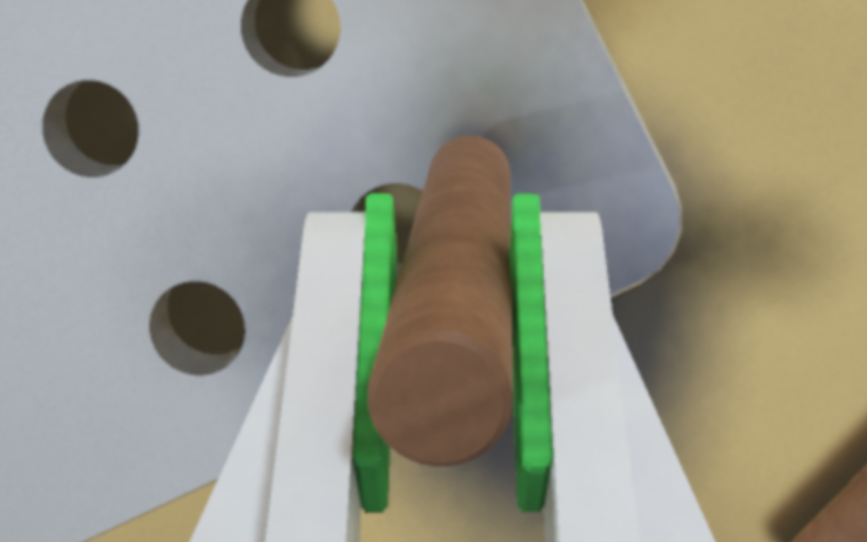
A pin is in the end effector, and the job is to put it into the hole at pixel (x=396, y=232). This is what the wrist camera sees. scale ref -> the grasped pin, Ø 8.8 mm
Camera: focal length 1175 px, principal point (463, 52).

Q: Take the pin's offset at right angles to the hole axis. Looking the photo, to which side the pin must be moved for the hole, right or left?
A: Left

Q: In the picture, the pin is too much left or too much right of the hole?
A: Too much right

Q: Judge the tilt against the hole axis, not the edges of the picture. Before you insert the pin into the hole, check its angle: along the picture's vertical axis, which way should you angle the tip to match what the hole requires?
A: Down

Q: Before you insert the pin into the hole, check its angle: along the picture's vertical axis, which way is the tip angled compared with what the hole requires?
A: Up

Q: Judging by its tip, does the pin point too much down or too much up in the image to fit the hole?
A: up

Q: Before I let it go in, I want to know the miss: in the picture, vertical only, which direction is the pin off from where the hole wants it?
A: Up

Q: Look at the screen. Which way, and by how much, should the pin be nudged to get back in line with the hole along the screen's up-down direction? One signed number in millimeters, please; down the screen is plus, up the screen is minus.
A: +7.2 mm
